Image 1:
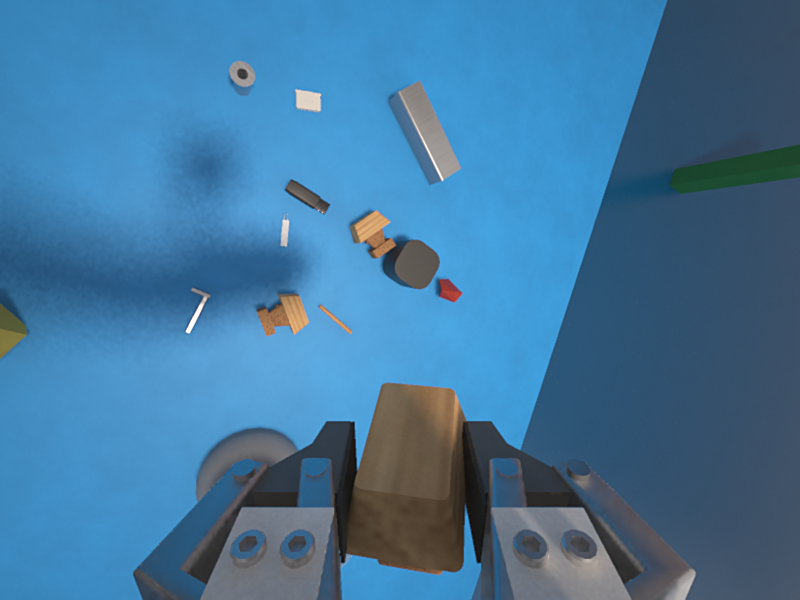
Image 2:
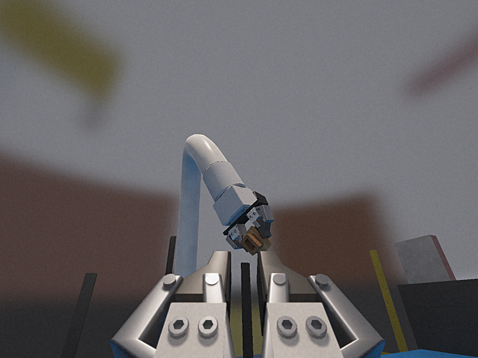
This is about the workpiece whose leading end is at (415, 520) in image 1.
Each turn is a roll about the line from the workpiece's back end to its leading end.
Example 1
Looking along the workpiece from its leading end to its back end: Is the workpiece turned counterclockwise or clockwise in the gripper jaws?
Counterclockwise

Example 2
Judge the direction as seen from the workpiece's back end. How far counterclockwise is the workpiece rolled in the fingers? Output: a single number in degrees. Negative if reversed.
-10

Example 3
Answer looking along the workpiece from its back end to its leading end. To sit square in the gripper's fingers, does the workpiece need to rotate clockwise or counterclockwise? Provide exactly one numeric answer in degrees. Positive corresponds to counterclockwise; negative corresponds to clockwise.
10

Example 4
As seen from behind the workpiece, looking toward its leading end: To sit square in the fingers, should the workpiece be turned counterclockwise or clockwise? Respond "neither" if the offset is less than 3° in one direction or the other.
Counterclockwise
